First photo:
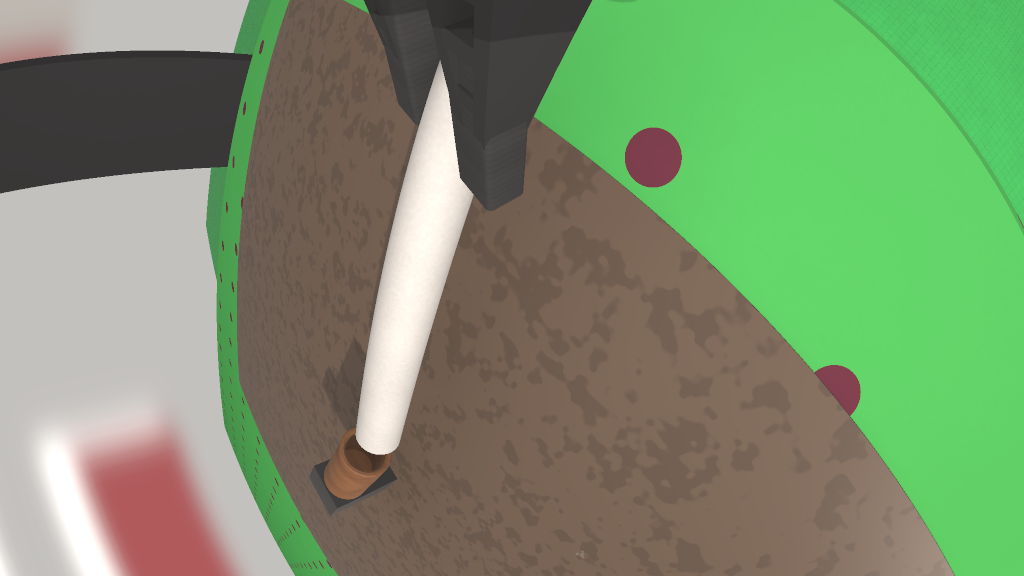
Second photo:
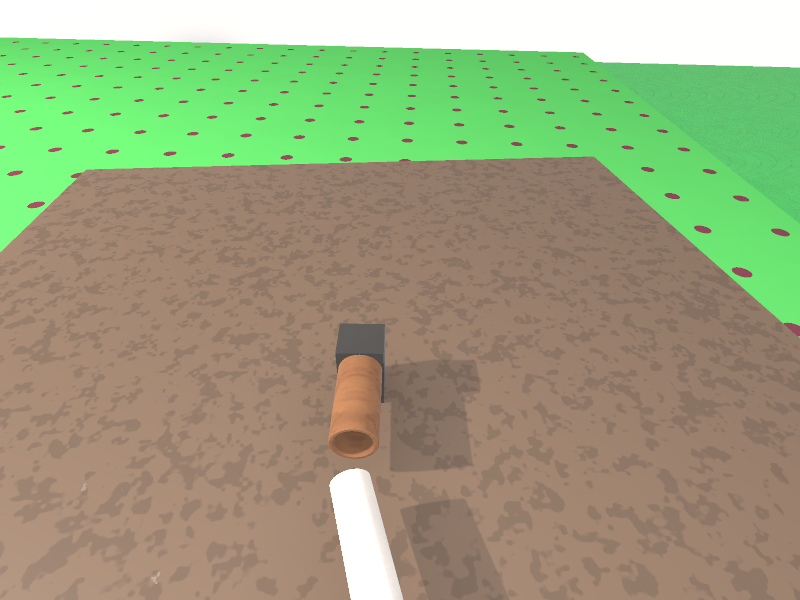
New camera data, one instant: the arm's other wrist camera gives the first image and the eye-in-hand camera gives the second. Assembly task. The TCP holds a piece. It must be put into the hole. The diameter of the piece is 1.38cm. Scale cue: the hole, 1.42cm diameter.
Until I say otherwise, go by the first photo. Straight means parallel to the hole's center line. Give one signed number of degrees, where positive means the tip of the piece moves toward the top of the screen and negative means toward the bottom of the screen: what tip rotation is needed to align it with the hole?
11.6

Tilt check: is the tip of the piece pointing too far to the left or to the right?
right
